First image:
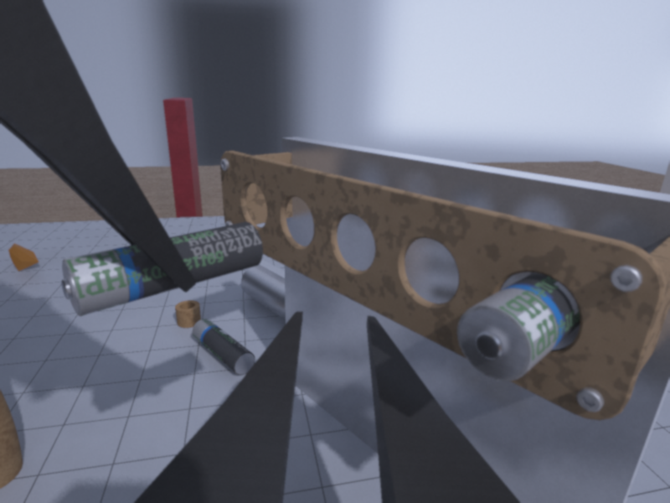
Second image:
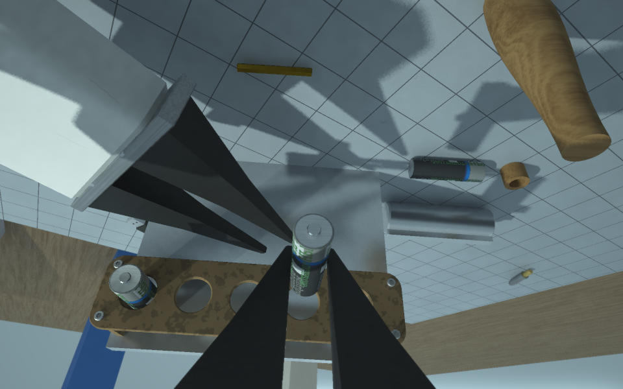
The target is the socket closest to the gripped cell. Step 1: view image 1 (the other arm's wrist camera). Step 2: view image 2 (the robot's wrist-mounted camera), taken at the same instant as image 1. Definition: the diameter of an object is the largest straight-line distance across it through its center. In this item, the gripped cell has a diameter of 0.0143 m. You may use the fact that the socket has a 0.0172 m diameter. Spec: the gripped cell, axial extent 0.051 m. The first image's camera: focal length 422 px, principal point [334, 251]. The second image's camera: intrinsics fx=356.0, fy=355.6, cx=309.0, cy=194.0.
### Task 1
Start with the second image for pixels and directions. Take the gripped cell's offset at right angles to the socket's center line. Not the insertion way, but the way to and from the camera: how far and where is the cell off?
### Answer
4.1 mm too far from the camera
